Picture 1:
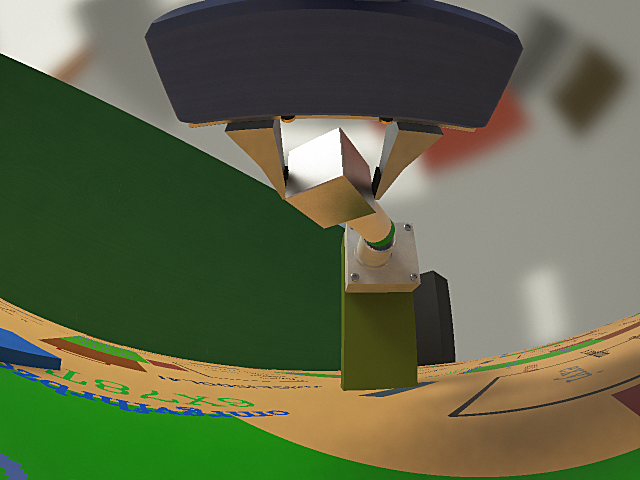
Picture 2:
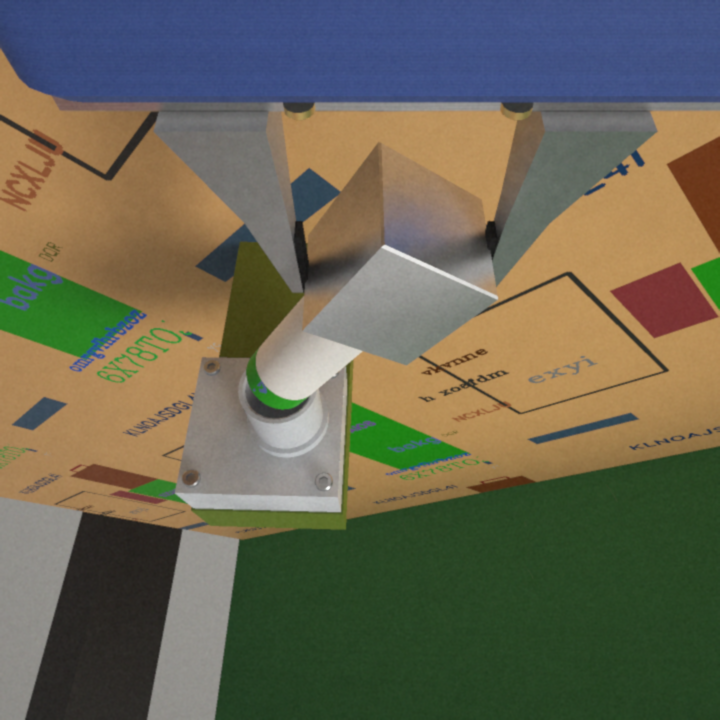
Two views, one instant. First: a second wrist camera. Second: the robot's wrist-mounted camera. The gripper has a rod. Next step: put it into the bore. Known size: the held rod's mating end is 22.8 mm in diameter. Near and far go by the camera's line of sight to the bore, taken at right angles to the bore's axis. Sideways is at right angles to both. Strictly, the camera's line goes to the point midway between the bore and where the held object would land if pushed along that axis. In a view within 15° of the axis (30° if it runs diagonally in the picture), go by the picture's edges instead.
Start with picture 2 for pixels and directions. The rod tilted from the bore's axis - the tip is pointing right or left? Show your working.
Tip at x=275, y=380
50 mm back along its center line: x=351, y=305
If it were straight, that would be at x=245, y=293
The difference has a component of 97.1 px right
At about 3.76 px/mm, that's 97.1 / 3.76 = 25.8 mm
Its back end leans asin(25.8 / 50) = 31° that way, so its tip points left
So: left
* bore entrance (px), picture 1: x=379, y=236
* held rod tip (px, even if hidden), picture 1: x=380, y=232
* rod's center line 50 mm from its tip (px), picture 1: x=349, y=199
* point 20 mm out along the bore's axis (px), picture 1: x=385, y=222
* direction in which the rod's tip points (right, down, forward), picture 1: [0.54, 0.36, 0.76]
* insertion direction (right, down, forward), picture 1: [0.00, 0.47, 0.88]
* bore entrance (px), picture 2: x=277, y=387
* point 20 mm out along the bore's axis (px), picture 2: x=268, y=359
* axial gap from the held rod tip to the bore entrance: 5.3 mm
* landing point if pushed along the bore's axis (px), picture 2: x=278, y=387
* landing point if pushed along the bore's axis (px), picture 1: x=379, y=236
